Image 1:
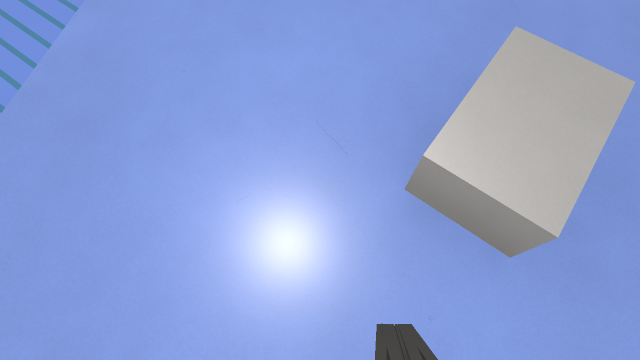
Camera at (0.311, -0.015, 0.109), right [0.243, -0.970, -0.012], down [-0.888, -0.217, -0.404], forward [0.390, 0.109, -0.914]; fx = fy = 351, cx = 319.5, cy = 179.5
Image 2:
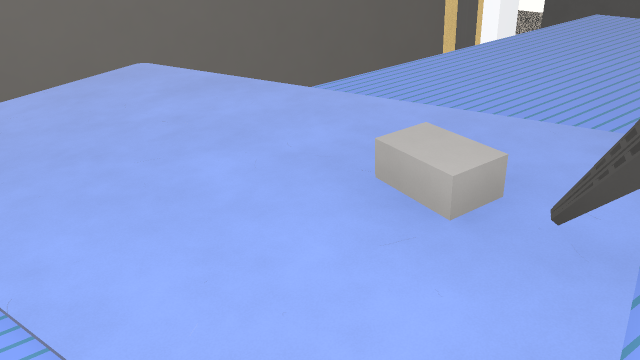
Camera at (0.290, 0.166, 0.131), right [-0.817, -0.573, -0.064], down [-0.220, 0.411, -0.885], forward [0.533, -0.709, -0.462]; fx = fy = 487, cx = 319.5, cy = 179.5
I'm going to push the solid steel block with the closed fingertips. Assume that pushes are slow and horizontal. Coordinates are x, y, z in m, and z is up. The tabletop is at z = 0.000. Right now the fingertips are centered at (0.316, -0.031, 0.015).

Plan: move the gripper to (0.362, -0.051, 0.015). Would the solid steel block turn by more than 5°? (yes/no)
no

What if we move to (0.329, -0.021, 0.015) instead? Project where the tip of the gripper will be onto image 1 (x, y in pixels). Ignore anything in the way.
(366, 267)

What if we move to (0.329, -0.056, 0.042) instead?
(567, 285)

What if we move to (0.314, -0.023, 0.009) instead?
(359, 329)

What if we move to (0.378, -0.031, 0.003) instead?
(416, 142)
